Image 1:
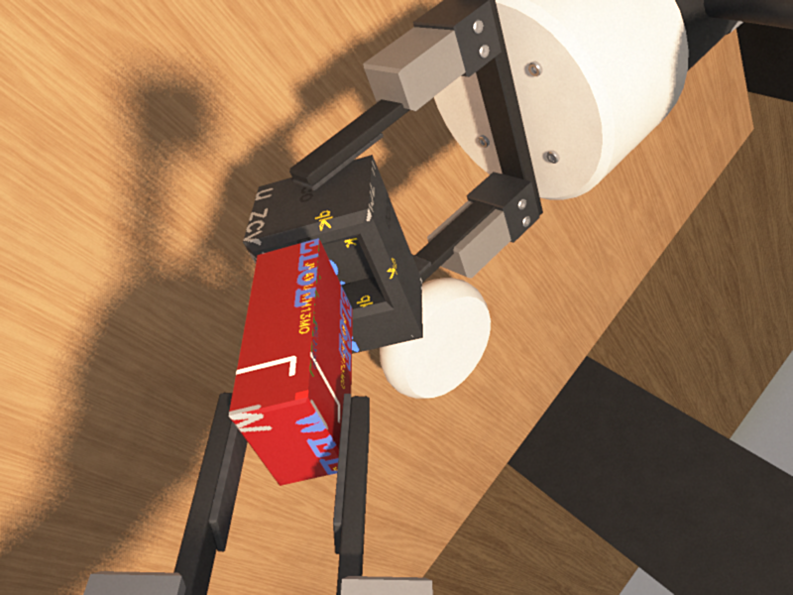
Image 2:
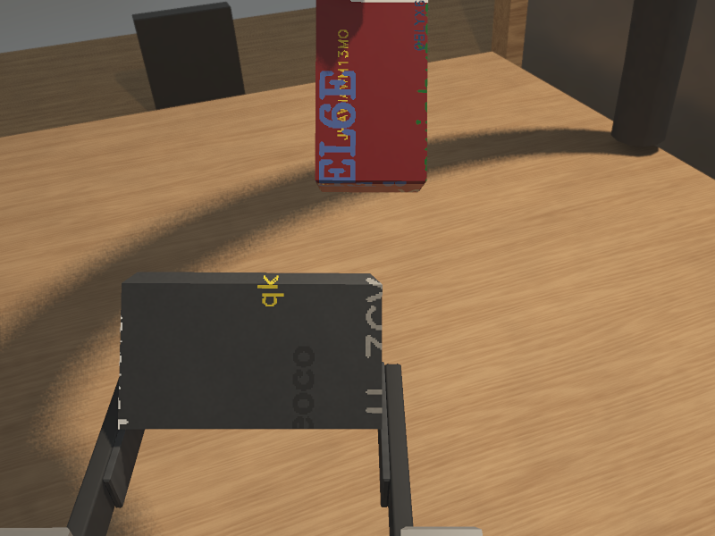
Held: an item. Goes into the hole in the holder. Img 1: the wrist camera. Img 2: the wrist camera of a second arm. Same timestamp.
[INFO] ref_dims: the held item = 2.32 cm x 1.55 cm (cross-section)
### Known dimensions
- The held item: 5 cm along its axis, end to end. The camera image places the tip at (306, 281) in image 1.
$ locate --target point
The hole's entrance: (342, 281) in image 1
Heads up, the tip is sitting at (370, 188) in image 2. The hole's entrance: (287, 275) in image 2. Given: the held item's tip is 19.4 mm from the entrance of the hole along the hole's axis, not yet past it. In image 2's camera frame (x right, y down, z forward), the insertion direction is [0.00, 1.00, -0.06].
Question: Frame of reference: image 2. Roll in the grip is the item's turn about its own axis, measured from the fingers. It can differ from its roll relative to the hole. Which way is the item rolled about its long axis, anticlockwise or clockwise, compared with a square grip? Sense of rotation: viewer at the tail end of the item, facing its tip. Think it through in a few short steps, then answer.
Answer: Across its tip, its midline runs from (320, 188) to (420, 188)
Square in the fingers, that would run from (323, 190) to (419, 186)
So it's rolled about 18° anticlockwise
So: Anticlockwise
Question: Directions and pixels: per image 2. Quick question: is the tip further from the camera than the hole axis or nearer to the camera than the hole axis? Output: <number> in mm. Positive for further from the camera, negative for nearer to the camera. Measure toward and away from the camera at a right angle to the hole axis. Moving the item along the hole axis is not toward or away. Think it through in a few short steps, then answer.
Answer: Image 2: tip at (370, 188), hole at (287, 275)
Image 1: tip at (306, 281), hole at (342, 281)
Let g be the gap along the axis, d the offset away from image 2's camera, and s the offset to the right in image 2
s ≈ 17.8 mm
In image 2 it looks 19.4 mm out along the axis: 1.0 g - 0.05 d = 19.4
In image 1 it looks -8.8 mm across the axis (right is positive): -0.89 d - 0.46 s = -8.8
Solving: g = 19.4 mm, d = 0.7 mm
So: 0.7
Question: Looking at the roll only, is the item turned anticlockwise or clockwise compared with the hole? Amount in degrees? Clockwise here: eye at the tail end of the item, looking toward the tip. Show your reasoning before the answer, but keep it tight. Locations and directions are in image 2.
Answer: Across its tip, its midline runs from (320, 188) to (420, 188)
Matched to the hole, that would run from (320, 187) to (420, 188)
So it's rolled about 1° clockwise
So: 1° clockwise
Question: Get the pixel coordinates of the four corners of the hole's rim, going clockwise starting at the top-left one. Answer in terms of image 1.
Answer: (297, 256), (355, 241), (385, 306), (331, 319)
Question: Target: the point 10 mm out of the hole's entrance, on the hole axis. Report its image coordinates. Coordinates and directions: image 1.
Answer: (340, 305)
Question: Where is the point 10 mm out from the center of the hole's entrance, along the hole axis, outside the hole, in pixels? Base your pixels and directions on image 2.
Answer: (288, 229)
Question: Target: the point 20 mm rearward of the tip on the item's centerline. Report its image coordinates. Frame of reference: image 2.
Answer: (370, 97)
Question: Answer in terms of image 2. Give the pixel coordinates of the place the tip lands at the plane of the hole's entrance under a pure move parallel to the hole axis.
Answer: (369, 276)
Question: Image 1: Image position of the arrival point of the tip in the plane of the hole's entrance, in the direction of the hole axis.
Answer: (314, 234)
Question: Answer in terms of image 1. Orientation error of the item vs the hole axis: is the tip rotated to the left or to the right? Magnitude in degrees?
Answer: 3° left
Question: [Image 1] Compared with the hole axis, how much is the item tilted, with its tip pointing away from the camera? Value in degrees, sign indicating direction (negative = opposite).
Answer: 1
